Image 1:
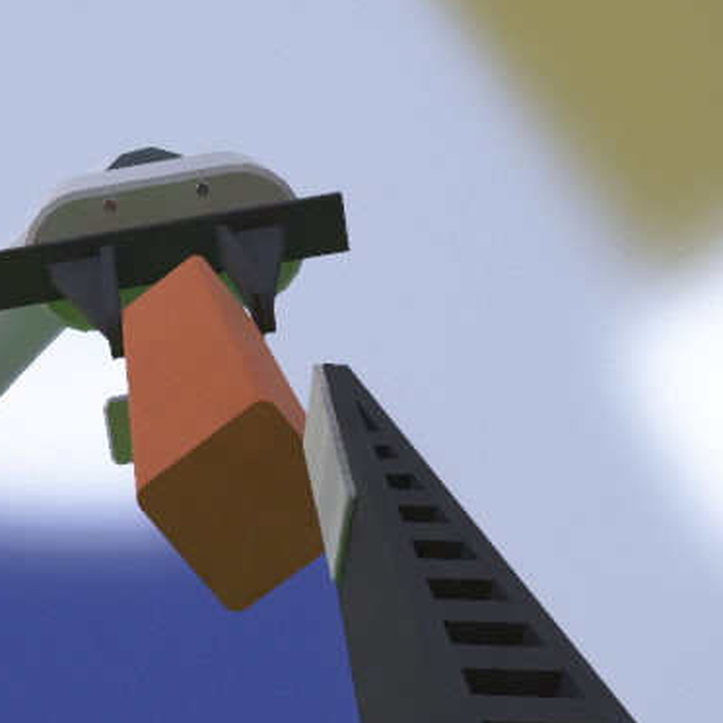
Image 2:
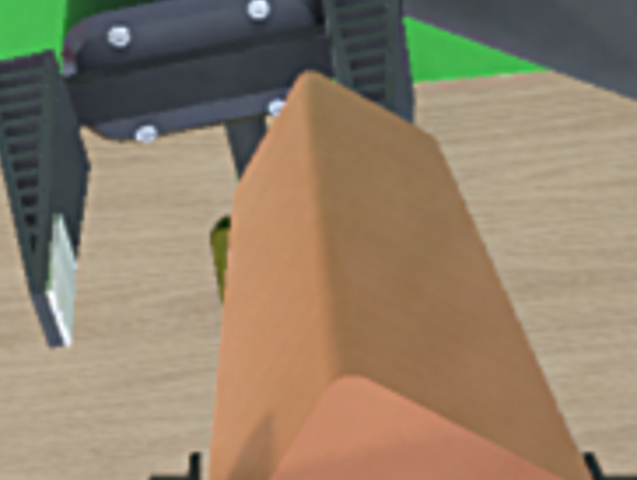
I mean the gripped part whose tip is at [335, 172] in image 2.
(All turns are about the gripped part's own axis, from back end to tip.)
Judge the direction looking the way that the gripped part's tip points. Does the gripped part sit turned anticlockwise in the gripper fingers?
no
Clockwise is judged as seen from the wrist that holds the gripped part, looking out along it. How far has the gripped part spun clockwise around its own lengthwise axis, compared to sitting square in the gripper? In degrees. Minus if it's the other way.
29
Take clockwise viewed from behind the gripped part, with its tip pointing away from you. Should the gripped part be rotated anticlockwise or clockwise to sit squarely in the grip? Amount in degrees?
29° anticlockwise
